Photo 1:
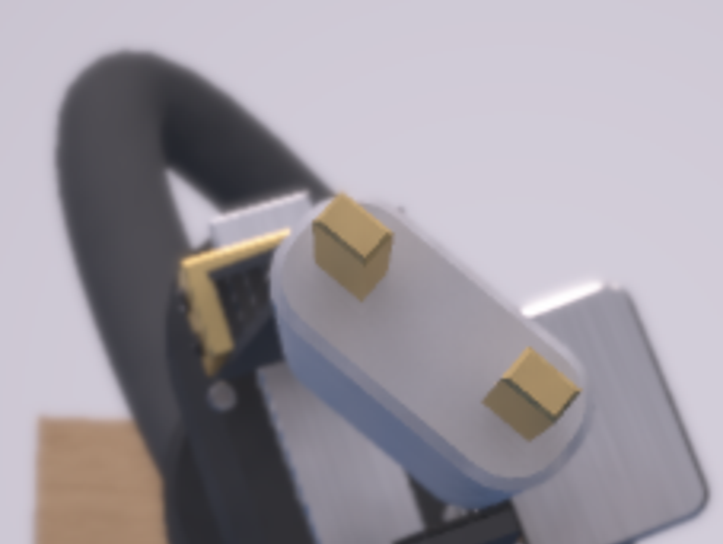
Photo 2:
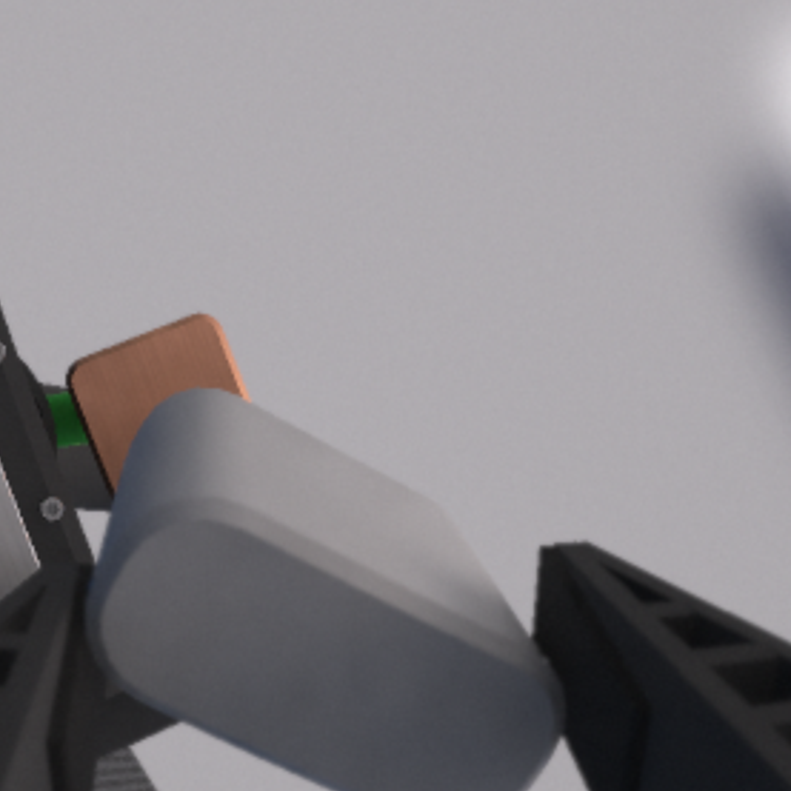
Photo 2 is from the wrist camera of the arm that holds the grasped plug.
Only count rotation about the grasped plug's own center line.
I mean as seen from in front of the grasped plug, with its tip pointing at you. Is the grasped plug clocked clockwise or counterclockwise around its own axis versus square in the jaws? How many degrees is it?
counterclockwise, 30.7°

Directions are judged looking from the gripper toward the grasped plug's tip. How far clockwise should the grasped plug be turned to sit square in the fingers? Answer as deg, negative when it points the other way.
-30.7

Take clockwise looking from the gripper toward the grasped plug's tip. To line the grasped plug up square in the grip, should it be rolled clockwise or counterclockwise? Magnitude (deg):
counterclockwise, 30.7°

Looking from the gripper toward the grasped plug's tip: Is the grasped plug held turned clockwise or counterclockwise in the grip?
clockwise
